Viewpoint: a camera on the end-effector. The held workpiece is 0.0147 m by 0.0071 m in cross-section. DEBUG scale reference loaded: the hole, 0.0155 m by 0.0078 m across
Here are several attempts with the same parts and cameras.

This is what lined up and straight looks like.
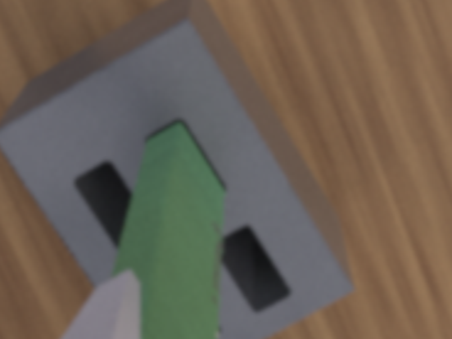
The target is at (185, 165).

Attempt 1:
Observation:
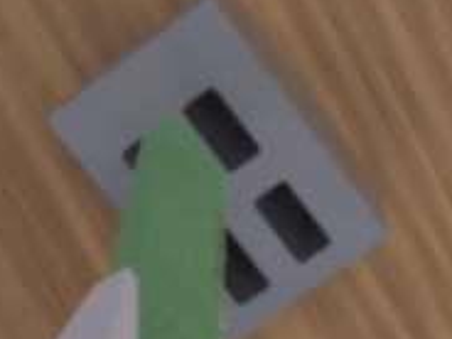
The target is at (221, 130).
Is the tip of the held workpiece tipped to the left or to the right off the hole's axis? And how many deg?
Left, 3 degrees
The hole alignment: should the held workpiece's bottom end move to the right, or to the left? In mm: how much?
Right, 4.5 mm
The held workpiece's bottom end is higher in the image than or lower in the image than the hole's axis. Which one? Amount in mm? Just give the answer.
Higher, 0.1 mm
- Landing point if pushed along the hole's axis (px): (197, 129)
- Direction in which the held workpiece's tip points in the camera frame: [0.00, -0.32, 0.95]

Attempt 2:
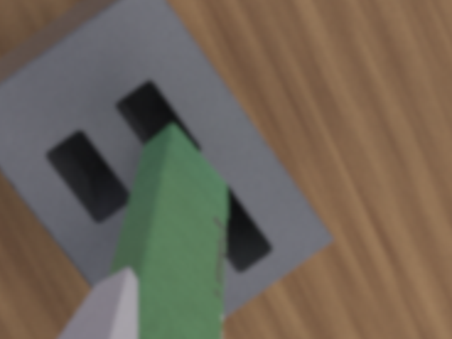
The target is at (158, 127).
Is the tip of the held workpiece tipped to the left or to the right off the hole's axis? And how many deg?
Right, 9 degrees
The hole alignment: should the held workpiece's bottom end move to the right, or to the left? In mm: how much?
Left, 4.4 mm
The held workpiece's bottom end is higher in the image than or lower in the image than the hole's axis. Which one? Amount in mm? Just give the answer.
Lower, 6.6 mm
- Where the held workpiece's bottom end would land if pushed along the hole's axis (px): (184, 164)
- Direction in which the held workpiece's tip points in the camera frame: [0.00, -0.29, 0.96]

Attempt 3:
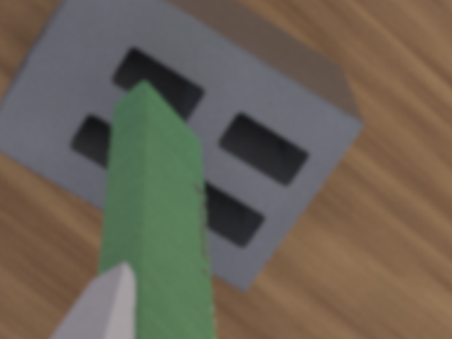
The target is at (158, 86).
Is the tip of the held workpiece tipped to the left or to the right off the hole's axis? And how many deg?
Left, 2 degrees
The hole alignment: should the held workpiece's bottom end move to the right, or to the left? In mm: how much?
Left, 0.6 mm
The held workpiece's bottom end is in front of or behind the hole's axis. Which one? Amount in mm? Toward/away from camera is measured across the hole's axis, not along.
Behind, 3.0 mm
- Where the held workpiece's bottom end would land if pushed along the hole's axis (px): (159, 102)
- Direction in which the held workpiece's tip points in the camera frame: [-0.06, -0.39, 0.92]

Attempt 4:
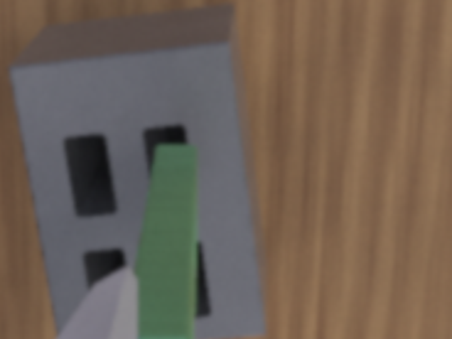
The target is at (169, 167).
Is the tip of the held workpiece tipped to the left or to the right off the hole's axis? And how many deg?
Left, 2 degrees
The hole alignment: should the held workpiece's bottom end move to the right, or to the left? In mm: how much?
Left, 2.1 mm
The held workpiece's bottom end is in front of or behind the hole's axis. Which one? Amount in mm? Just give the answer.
In front, 0.9 mm
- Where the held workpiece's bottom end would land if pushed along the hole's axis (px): (181, 165)
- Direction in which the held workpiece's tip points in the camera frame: [-0.02, -0.24, 0.97]

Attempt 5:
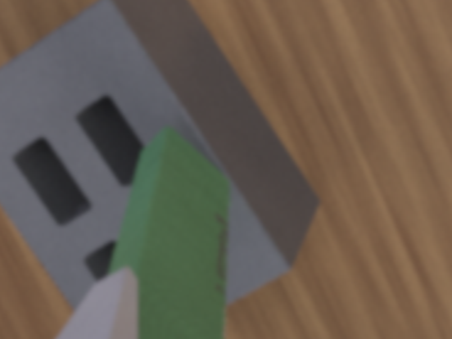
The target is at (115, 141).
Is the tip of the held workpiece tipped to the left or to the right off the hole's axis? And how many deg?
Left, 11 degrees
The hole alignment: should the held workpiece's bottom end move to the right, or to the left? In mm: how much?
Left, 12.8 mm
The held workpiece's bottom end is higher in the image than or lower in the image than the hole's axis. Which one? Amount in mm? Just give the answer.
Lower, 3.2 mm
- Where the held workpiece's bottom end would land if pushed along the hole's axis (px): (188, 163)
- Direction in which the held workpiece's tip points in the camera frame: [0.00, -0.29, 0.96]

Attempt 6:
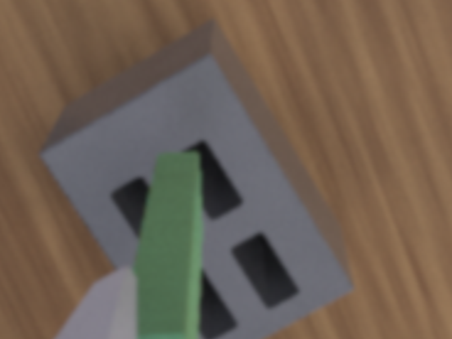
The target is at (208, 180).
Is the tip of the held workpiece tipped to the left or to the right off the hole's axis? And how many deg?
Left, 1 degree
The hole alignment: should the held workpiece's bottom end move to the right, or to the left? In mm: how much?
Right, 4.8 mm
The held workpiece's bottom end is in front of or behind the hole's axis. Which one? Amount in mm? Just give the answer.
In front, 6.9 mm
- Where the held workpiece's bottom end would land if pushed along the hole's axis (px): (187, 144)
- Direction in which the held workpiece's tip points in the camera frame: [-0.02, -0.23, 0.97]

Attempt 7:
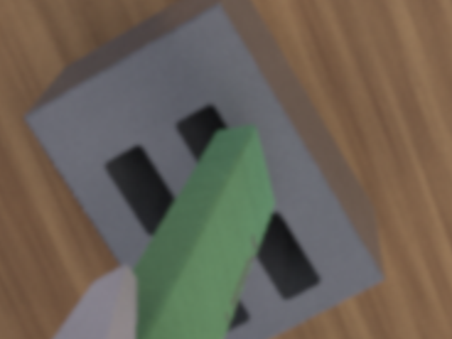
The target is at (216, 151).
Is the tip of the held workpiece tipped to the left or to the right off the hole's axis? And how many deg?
Right, 6 degrees
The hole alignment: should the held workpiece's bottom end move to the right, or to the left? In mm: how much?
Left, 5.5 mm
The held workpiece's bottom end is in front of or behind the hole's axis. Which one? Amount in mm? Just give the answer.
Behind, 1.2 mm
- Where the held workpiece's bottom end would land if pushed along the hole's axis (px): (246, 164)
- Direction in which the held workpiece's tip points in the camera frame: [0.15, -0.30, 0.94]
